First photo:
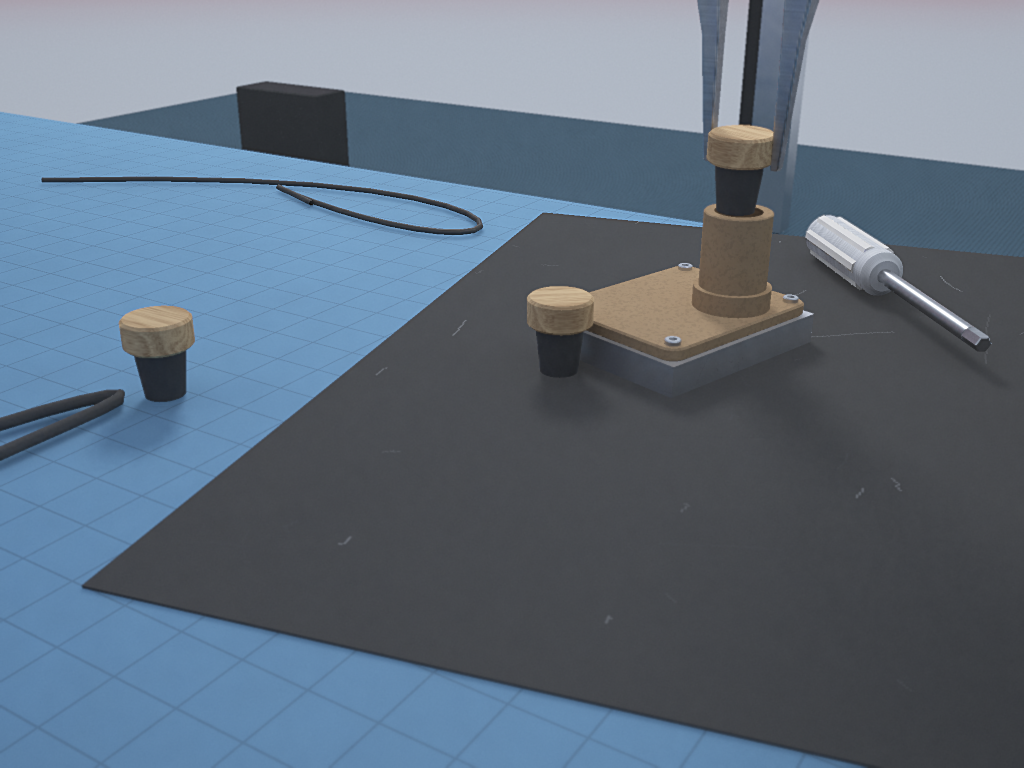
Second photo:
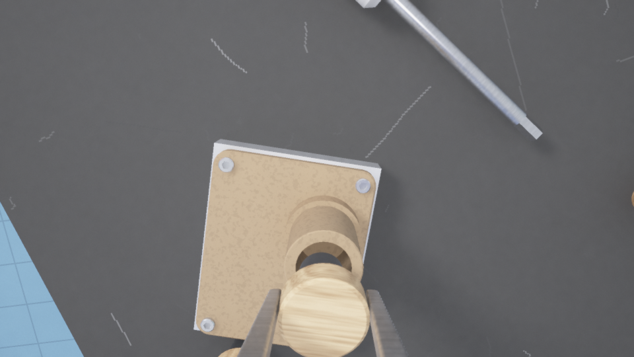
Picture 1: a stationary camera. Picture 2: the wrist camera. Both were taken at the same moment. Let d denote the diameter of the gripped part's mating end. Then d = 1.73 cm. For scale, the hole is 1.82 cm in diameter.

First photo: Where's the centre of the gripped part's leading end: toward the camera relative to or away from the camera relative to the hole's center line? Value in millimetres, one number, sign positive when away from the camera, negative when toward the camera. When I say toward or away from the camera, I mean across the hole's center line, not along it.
-0.7

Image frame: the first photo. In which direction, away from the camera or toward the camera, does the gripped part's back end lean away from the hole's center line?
Toward

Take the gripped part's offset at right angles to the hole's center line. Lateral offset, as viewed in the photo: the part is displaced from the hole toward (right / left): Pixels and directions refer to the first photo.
Left
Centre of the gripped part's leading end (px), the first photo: (735, 210)
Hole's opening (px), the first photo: (738, 211)
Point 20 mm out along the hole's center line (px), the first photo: (743, 157)
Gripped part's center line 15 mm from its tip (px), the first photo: (739, 170)
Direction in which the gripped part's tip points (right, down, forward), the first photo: [0.00, 0.89, 0.45]
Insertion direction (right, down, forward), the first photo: [0.00, 0.91, 0.41]
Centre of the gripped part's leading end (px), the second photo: (321, 272)
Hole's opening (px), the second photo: (323, 268)
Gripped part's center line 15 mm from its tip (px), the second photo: (322, 295)
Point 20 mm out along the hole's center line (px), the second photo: (324, 297)
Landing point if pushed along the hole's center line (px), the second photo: (321, 272)
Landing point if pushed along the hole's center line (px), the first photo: (735, 211)
